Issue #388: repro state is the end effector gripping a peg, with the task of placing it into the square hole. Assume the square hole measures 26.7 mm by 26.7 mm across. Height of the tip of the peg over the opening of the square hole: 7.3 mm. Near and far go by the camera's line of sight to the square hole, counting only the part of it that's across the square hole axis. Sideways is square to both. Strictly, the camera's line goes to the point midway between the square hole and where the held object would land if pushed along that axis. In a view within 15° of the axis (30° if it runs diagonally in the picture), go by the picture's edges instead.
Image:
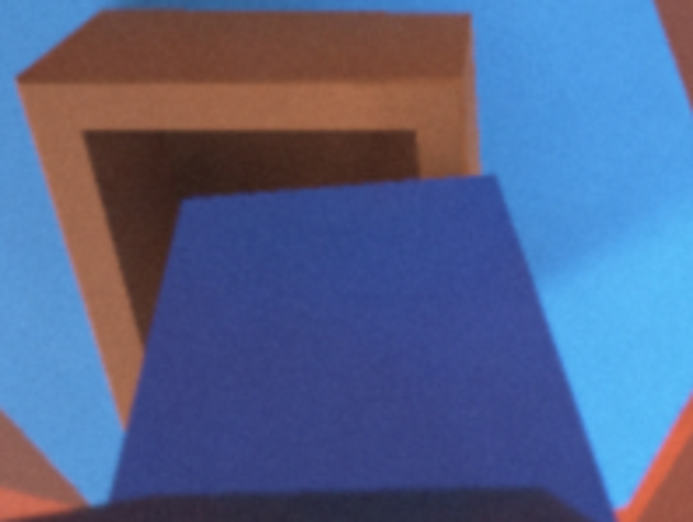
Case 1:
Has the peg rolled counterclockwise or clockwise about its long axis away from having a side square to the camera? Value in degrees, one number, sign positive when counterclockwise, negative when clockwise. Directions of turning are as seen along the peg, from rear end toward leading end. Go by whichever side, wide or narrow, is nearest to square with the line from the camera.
4

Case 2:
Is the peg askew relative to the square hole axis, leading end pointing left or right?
Left

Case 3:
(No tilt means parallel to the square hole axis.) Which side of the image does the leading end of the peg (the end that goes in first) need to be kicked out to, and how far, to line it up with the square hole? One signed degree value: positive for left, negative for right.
-8°

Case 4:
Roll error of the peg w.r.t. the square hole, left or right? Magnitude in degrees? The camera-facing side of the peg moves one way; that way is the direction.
1° left

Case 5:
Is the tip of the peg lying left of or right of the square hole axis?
Right

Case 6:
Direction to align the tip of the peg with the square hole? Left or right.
Left
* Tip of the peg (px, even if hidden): (364, 311)
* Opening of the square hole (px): (277, 273)
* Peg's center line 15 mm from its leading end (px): (371, 415)
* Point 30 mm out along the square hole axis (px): (187, 492)
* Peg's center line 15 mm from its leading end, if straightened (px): (338, 417)
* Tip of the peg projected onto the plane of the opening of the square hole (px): (374, 270)
